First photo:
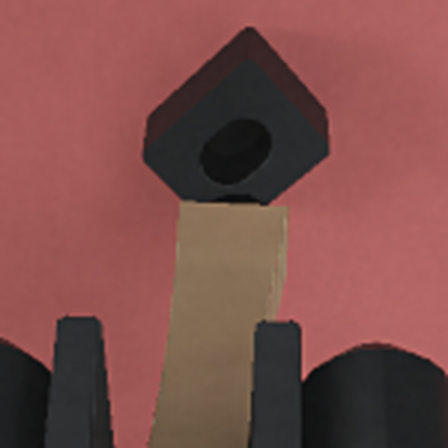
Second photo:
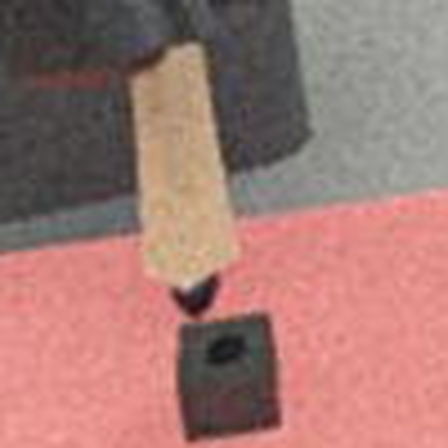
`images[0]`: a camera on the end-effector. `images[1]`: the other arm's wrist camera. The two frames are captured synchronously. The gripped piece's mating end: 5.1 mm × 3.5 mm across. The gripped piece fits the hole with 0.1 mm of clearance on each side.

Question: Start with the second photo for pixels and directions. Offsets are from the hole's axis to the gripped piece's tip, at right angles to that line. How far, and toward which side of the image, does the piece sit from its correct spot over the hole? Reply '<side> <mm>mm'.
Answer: left 1.6mm

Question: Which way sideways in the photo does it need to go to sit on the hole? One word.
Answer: right

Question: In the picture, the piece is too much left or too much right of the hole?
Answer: Too much left

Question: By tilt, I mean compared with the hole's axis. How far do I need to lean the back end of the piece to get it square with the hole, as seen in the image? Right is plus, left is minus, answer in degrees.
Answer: -2.7°

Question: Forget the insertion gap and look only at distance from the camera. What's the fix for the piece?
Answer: Move it toward the camera.

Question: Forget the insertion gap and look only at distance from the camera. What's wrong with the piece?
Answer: Too far from the camera.

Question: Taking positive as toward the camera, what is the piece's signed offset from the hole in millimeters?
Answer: -1.5 mm

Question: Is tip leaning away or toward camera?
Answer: toward

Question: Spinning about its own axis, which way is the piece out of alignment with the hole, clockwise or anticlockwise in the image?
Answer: It's out clockwise.
